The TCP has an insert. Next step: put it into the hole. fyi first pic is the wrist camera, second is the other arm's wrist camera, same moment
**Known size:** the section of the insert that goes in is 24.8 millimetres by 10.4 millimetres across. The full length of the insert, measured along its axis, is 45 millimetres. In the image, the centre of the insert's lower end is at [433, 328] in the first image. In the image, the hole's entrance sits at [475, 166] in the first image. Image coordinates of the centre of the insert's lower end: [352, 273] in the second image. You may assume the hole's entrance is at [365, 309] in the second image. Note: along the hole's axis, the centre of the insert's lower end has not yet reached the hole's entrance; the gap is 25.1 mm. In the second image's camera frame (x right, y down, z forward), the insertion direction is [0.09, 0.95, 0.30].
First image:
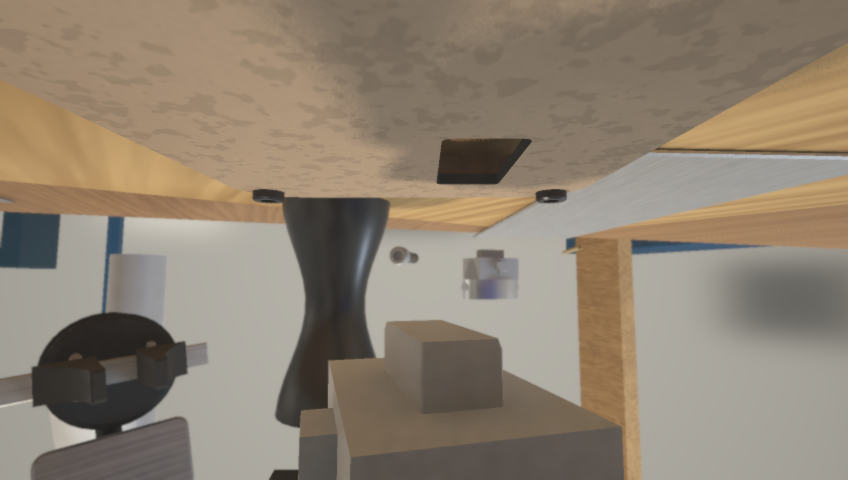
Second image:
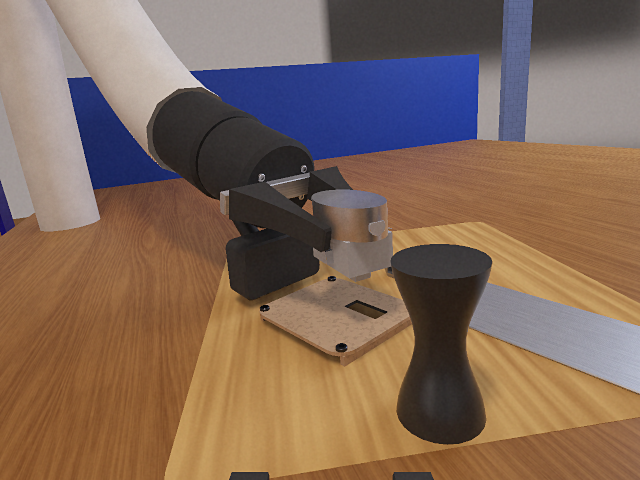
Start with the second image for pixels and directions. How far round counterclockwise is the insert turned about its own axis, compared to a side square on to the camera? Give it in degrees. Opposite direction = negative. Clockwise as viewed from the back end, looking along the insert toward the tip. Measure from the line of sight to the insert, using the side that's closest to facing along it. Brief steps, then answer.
Across its tip, its midline runs from [345, 275] to [359, 271]
Square to the camera, that would run from [343, 274] to [360, 272]
So it's rolled about 29° counterclockwise
Final answer: +29
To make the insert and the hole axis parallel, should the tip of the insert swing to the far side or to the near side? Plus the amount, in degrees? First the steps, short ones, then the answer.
If it were straight, the insert would be seen about 68° from end-on
It's seen about 68° from end-on
Its back end leans 68 - 68 = 0°
Final answer: 0°
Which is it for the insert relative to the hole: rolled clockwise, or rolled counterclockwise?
clockwise
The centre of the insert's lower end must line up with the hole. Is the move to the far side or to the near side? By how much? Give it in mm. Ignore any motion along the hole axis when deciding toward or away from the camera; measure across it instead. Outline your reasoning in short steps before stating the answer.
The second image: tip at [352, 273], hole at [365, 309]
The first image: tip at [433, 328], hole at [475, 166]
Let g be the gap along the axis, d the offset away from the second image's camera, and s the offset to the right in the second image
s ≈ -6.5 mm
In the second image it looks 20.8 mm out along the axis: 0.89 g + 0.46 d + 0.01 s = 20.8
In the first image it looks -6.4 mm across the axis (right is positive): 0.79 d + 0.61 s = -6.4
Solving: g = 25.0 mm, d = -3.1 mm
Final answer: 3.1 mm to the far side
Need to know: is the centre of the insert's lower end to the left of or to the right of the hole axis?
left
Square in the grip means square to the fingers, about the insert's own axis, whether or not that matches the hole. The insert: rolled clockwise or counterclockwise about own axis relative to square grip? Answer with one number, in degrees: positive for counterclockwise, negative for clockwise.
-15
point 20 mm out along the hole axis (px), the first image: [476, 293]
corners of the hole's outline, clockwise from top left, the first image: [442, 138], [534, 138], [497, 184], [436, 184]
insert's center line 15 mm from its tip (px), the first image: [433, 434]
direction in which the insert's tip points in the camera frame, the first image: [0.00, -1.00, 0.09]
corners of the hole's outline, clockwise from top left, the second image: [343, 306], [356, 299], [388, 311], [375, 319]
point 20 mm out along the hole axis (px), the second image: [363, 278]
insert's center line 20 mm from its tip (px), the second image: [350, 241]
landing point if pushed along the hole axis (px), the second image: [355, 311]
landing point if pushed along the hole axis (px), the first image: [433, 161]
